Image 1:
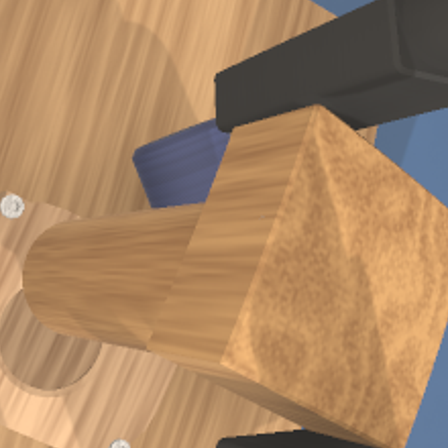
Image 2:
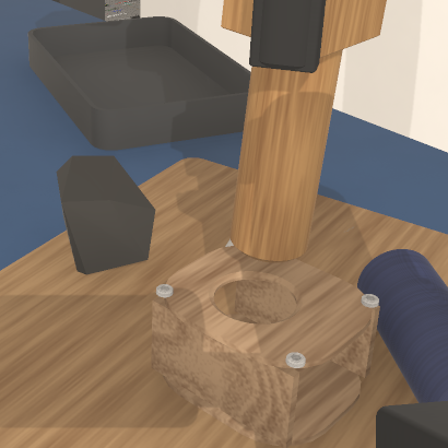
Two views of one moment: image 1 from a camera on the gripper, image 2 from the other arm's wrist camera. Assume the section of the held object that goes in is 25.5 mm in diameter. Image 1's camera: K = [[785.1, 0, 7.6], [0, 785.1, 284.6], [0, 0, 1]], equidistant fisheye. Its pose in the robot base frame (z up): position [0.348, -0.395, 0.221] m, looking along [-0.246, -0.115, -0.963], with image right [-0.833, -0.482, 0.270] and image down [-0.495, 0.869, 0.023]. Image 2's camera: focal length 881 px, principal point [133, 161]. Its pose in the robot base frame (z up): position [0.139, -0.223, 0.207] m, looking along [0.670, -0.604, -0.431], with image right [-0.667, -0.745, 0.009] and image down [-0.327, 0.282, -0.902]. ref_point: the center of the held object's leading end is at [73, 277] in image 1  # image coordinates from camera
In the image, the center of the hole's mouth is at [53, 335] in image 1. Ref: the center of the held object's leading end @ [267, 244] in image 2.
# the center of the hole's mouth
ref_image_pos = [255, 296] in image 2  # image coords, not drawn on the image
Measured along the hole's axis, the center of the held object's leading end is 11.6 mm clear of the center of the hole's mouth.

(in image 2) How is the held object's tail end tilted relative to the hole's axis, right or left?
right
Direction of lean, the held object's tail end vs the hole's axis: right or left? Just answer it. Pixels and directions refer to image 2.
right
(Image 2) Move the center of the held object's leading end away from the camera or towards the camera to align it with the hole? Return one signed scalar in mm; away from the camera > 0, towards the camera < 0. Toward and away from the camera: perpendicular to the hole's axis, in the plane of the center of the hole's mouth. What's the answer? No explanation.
-13.4
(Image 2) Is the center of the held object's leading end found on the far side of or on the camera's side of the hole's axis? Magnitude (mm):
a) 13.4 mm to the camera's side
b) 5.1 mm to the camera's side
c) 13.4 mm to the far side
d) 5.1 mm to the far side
c
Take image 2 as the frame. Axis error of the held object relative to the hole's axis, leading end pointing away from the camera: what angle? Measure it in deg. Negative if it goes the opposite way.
0
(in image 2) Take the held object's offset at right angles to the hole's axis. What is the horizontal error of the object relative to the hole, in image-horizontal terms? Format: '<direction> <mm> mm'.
right 2.6 mm
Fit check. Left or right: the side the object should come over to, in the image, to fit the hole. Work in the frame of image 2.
Left
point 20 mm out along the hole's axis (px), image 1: [83, 343]
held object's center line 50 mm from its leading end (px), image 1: [195, 282]
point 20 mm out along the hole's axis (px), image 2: [259, 242]
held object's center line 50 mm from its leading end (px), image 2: [289, 104]
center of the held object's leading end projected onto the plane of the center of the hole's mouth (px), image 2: [265, 274]
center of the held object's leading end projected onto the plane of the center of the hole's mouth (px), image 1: [56, 277]
